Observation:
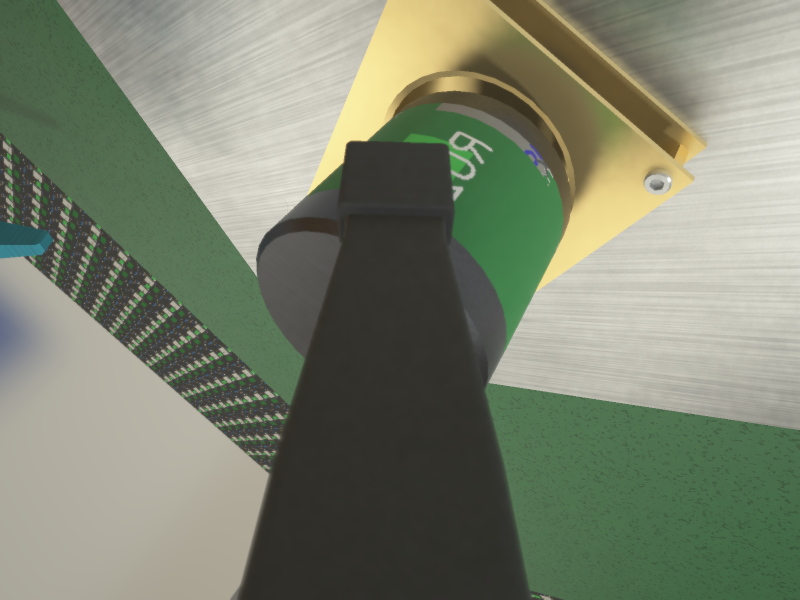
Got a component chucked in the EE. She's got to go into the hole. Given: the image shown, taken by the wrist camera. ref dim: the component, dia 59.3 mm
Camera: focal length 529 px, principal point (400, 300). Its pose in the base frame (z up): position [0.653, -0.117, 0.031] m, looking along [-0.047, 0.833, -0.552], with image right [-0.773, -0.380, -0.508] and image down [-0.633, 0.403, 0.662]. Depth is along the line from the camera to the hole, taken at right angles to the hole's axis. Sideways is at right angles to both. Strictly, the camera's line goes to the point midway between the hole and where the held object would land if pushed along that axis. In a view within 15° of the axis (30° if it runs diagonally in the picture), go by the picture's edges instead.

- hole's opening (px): (469, 176)
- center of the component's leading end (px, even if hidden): (470, 188)
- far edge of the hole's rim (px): (428, 227)
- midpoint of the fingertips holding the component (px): (393, 285)
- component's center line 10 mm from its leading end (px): (455, 207)
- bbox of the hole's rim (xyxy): [385, 78, 567, 254]
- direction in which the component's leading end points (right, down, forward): [0.48, -0.65, 0.59]
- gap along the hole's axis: 10 mm
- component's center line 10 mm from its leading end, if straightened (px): (454, 208)
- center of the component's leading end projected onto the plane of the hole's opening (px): (484, 170)

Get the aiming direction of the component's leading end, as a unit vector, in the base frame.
[0.01, 0.05, -1.00]

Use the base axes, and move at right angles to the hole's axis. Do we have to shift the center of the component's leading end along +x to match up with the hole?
yes

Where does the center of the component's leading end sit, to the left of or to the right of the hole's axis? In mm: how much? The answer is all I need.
right, 3 mm

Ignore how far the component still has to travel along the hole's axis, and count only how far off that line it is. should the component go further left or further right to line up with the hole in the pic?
further left

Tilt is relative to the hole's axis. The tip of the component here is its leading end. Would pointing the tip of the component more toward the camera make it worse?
No

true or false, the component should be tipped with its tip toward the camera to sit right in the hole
true

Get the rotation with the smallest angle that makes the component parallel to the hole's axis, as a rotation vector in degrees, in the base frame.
[-3, 1, 0]

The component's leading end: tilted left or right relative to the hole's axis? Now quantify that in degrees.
left, 1 deg

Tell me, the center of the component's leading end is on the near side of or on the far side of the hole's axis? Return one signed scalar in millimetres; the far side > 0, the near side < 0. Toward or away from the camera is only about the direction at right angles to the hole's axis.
-5

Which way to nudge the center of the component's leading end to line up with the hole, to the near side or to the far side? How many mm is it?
far side, 5 mm
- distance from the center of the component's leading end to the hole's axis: 6 mm
